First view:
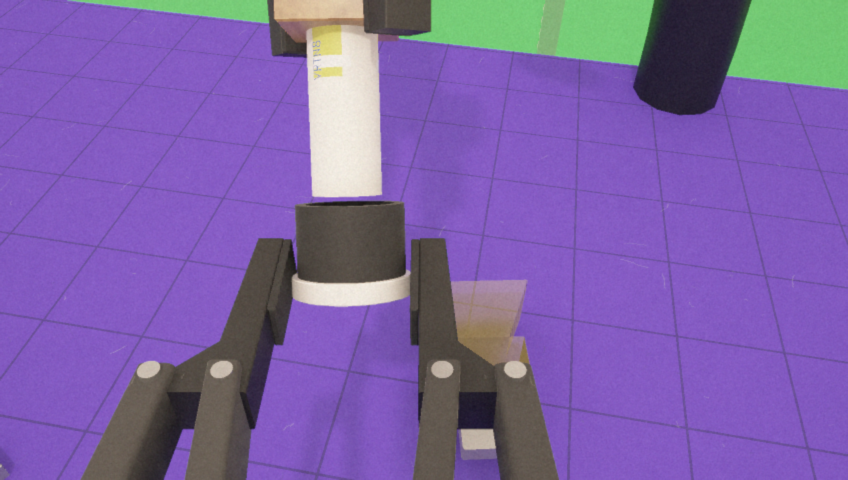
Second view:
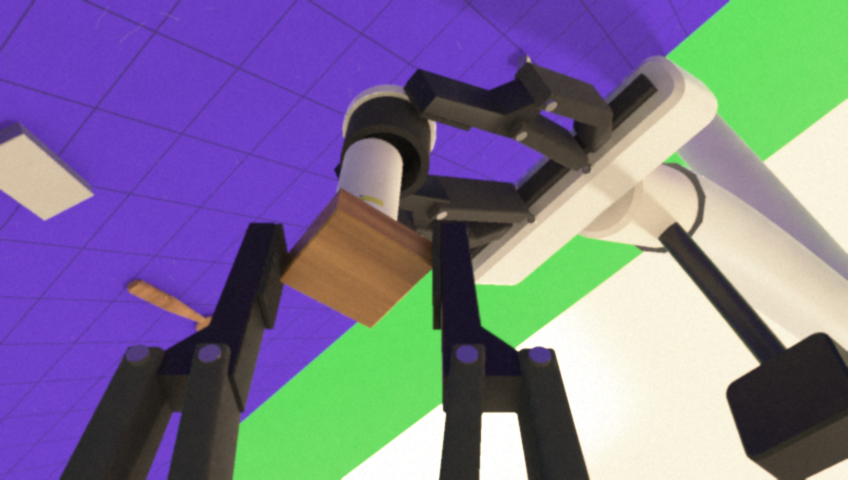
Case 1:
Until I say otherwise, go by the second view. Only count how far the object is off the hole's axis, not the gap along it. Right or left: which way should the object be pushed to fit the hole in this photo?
It should be pushed to the right.
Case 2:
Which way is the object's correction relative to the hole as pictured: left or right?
Right
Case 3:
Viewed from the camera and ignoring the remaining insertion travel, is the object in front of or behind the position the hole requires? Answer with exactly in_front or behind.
in_front
